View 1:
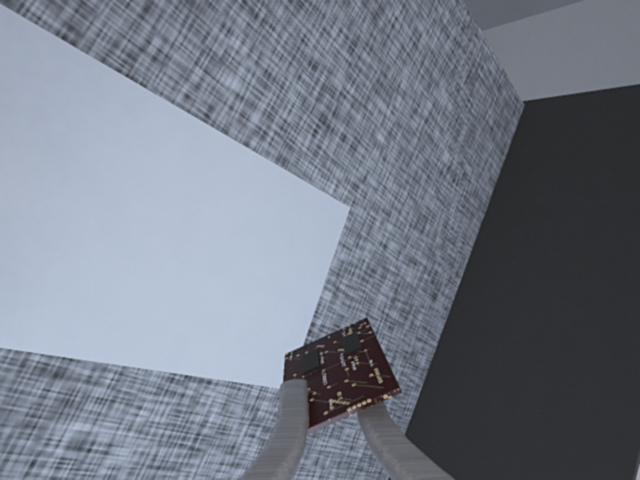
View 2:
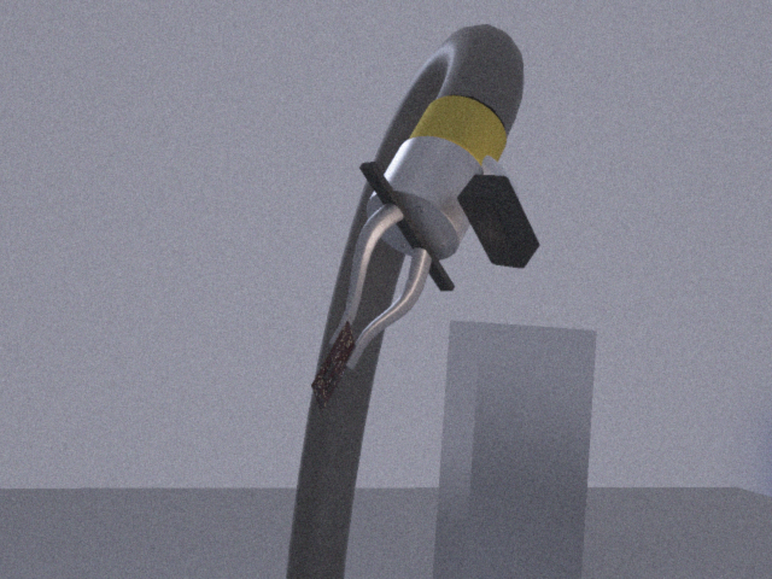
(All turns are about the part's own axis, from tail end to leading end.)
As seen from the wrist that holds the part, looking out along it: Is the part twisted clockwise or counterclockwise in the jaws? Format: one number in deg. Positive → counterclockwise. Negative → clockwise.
24

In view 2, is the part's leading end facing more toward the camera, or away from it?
Toward
